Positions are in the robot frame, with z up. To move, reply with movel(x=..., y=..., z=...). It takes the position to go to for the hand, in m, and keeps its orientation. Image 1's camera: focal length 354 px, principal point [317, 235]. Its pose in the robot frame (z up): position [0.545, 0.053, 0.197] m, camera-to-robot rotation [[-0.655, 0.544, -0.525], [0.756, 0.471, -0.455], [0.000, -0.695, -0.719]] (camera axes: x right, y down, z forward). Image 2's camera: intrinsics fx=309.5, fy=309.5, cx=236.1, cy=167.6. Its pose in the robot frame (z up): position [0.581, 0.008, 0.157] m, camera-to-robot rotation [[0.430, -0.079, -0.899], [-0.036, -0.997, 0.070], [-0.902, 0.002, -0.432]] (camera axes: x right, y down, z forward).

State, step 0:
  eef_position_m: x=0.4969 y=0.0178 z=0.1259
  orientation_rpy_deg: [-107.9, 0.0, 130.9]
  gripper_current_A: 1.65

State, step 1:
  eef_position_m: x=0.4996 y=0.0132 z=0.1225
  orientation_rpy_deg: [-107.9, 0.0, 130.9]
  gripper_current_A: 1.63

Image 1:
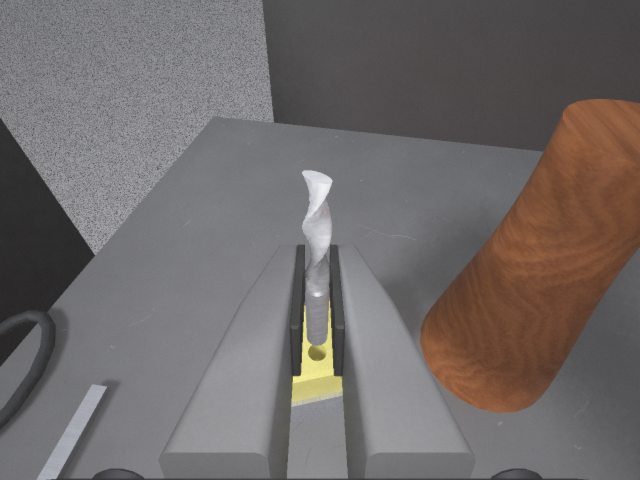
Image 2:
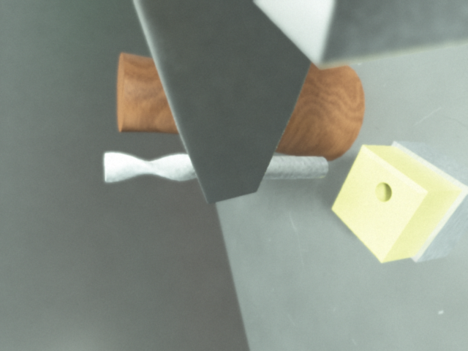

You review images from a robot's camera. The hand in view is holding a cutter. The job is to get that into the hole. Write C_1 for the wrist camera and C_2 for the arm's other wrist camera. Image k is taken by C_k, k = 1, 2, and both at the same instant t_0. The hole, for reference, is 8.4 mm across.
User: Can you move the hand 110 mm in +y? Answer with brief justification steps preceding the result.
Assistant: Now at x=0.4996 y=0.0132 z=0.1225
Move by x=0.0000 y=0.1100 z=0.0000
x: 0.4996 + 0.0000 = 0.4996
y: 0.0132 + 0.1100 = 0.1232
z: 0.1225 + 0.0000 = 0.1225
Answer: movel(x=0.4996, y=0.1232, z=0.1225)
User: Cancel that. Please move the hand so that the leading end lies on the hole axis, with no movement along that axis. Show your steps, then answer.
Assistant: Now at x=0.4996 y=0.0132 z=0.1225
Move by x=-0.0111 y=-0.0095 z=0.0000
x: 0.4996 - 0.0111 = 0.4885
y: 0.0132 - 0.0095 = 0.0037
z: 0.1225 + 0.0000 = 0.1225
Answer: movel(x=0.4885, y=0.0037, z=0.1225)
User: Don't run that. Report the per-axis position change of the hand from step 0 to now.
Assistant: x=0.0027 y=-0.0046 z=-0.0034
